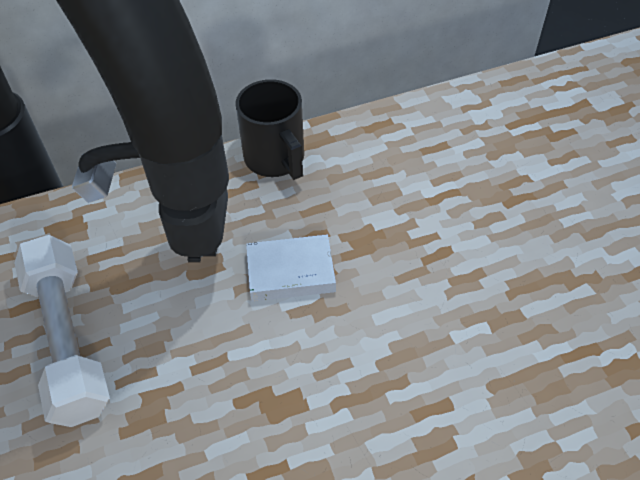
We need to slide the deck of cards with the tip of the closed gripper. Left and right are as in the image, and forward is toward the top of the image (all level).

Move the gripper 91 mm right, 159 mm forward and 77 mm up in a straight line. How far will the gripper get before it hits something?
About 114 mm
